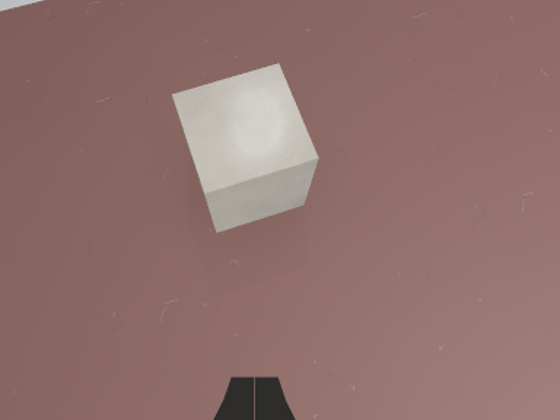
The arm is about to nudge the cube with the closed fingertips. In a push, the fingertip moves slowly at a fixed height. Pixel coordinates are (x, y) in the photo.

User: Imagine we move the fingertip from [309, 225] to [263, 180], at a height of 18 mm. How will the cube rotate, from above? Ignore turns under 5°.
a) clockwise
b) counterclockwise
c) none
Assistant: c
